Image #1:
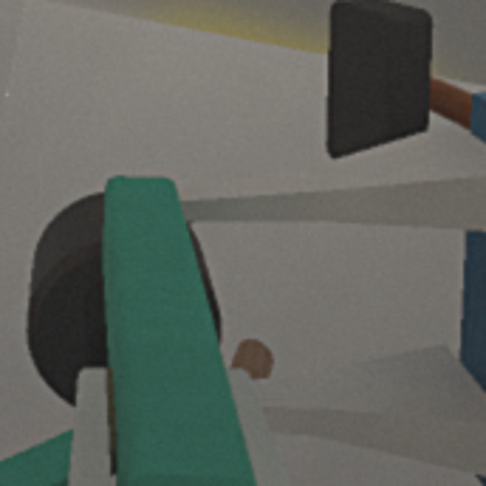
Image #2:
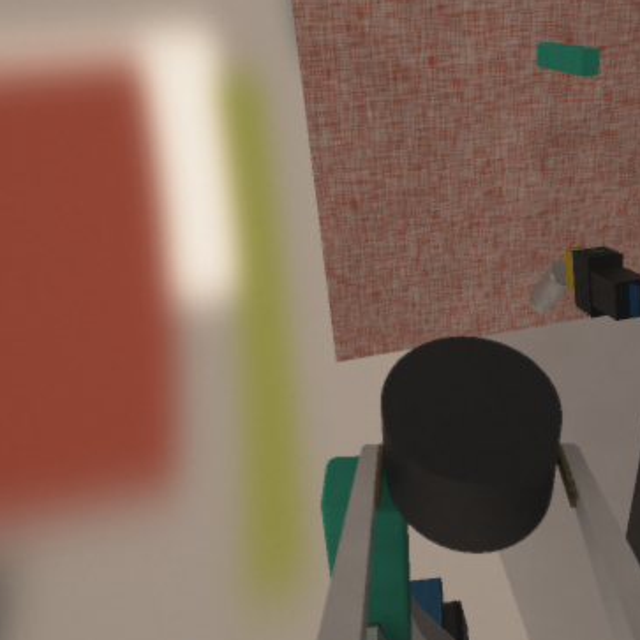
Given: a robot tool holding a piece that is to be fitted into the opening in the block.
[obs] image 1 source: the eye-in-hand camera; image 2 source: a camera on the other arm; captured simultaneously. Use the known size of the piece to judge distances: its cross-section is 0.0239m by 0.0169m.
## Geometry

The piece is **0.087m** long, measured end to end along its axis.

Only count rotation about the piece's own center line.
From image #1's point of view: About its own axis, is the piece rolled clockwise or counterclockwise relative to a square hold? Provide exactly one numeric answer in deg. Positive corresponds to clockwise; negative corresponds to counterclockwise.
2
